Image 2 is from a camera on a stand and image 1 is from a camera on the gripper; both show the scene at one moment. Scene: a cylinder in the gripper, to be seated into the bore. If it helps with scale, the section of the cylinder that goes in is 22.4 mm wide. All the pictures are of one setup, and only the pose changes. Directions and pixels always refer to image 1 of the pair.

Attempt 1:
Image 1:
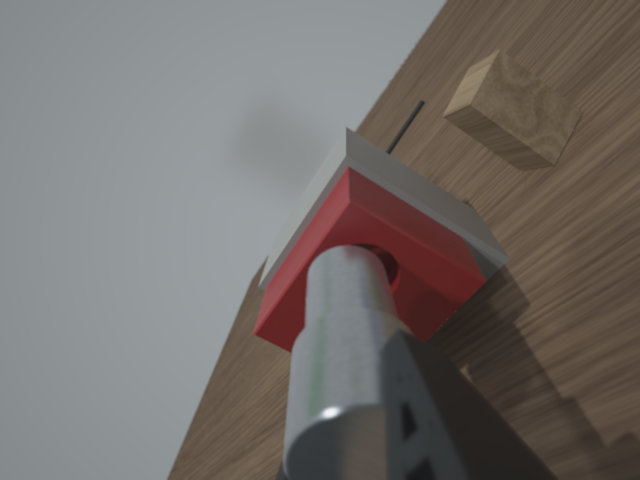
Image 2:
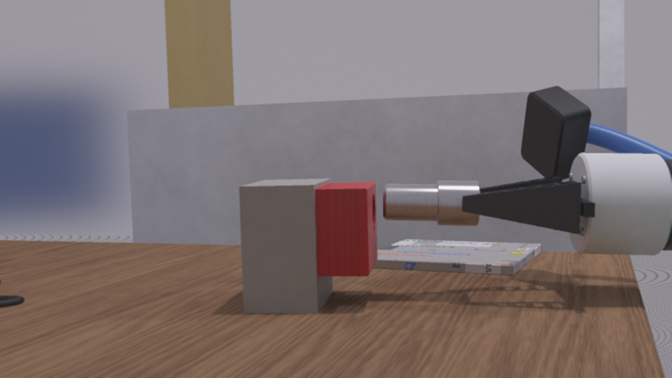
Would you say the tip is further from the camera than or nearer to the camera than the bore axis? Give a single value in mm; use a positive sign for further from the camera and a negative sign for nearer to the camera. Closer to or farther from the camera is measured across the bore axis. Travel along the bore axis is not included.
-4
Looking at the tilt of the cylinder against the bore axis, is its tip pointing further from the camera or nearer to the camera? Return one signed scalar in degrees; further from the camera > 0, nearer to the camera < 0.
1
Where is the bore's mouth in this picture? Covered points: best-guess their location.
(362, 276)
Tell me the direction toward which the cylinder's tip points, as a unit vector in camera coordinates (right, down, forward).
[0.00, -0.46, 0.89]
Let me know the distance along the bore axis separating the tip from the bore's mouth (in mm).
6 mm

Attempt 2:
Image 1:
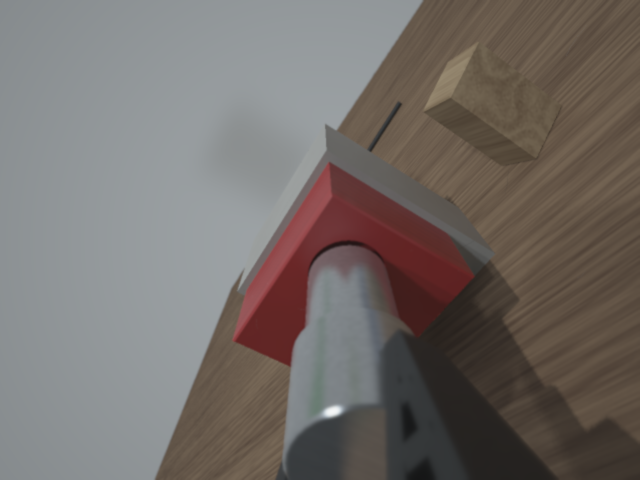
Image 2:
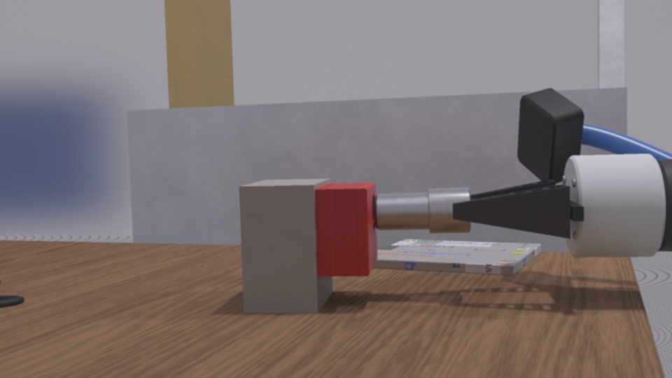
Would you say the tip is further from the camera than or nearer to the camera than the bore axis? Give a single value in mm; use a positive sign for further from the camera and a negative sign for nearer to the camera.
0
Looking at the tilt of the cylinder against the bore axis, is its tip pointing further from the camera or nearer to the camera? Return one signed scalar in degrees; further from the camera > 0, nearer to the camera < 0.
0
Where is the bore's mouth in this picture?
(347, 274)
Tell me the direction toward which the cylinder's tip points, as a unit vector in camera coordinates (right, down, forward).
[0.01, -0.46, 0.89]
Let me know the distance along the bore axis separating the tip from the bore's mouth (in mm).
1 mm

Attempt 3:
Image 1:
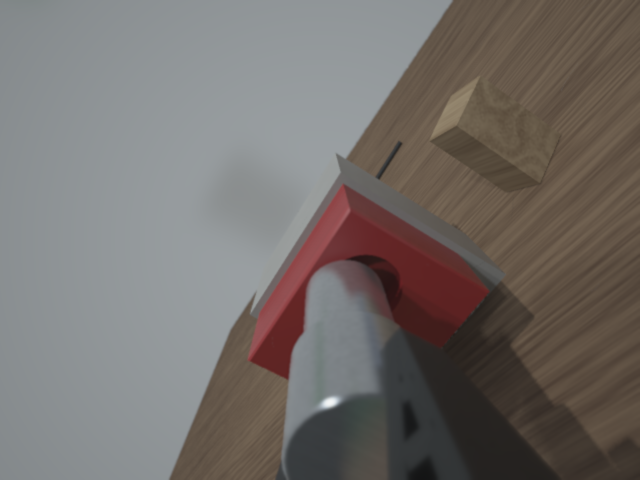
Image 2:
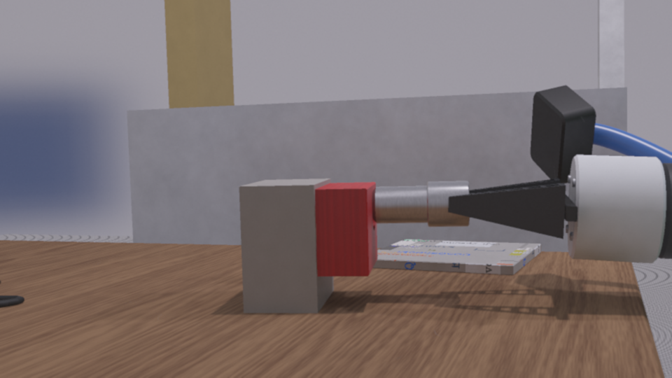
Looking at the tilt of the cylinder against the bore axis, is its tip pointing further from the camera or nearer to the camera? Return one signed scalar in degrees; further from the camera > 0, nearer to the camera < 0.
0
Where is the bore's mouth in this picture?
(364, 290)
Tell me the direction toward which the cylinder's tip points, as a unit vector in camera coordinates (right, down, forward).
[0.00, -0.36, 0.93]
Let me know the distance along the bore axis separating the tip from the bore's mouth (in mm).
0 mm

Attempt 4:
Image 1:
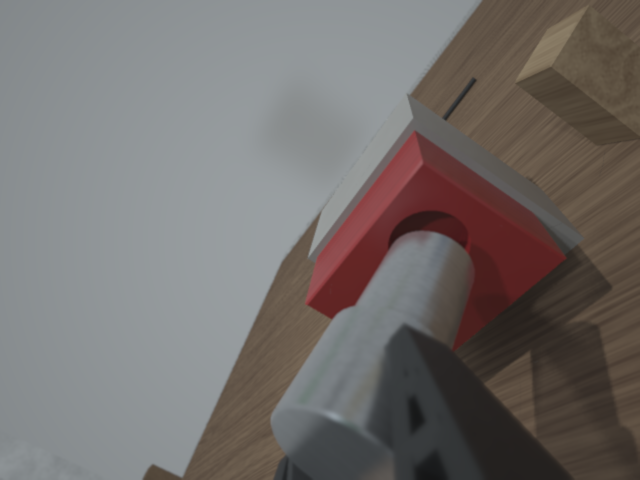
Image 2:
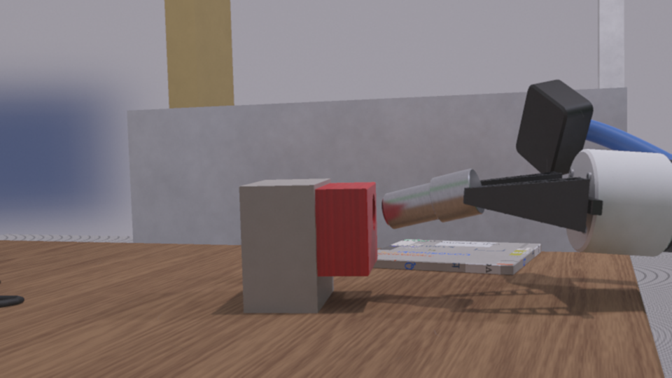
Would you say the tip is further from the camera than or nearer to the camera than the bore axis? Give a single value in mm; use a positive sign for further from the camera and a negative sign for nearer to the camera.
0
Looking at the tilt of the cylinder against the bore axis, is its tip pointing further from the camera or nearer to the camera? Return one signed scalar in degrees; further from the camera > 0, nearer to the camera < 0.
-1
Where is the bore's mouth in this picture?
(428, 246)
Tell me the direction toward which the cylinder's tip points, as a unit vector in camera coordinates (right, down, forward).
[0.46, -0.54, 0.70]
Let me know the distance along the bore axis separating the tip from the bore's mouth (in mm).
9 mm

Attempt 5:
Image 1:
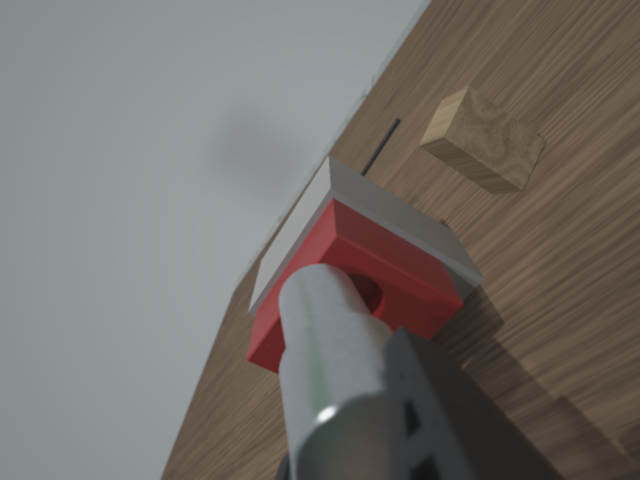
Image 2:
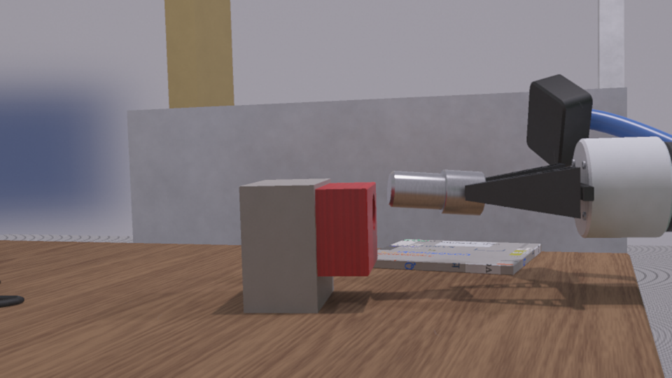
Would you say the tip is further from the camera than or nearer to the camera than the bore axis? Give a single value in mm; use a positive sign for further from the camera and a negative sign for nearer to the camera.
-10
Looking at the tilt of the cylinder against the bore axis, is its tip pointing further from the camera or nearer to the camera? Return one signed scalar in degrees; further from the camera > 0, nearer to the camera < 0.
7
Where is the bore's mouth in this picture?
(349, 303)
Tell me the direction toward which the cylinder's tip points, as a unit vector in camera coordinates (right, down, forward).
[-0.18, -0.34, 0.92]
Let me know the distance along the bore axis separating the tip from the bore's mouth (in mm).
9 mm

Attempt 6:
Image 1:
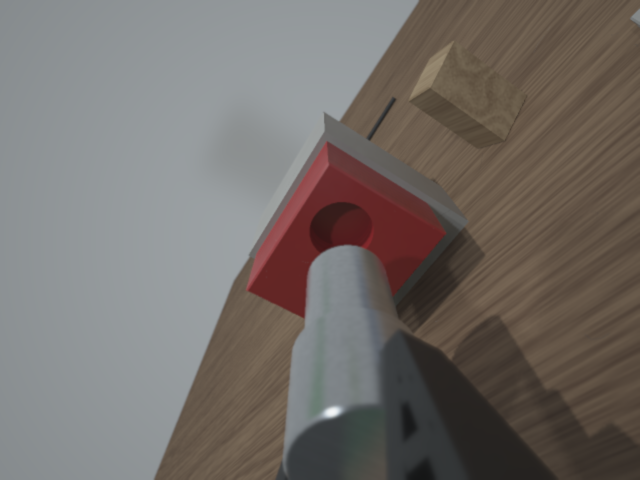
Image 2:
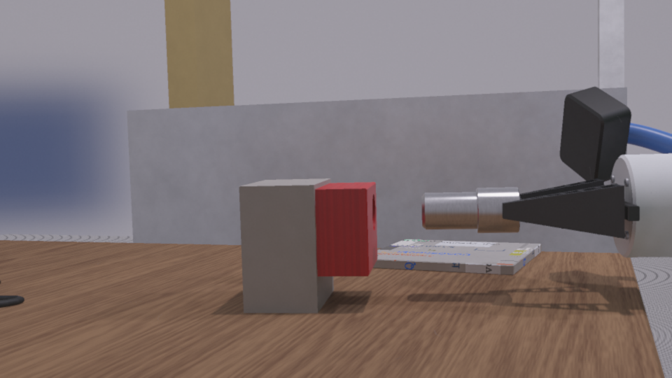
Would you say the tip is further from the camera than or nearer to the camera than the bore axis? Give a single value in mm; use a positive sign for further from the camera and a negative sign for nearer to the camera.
0
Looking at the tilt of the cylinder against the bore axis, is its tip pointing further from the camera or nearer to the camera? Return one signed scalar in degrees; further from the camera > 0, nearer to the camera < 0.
0
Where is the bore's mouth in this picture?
(341, 231)
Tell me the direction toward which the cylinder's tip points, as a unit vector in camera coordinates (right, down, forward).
[0.00, -0.46, 0.89]
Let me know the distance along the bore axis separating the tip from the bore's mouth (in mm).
29 mm
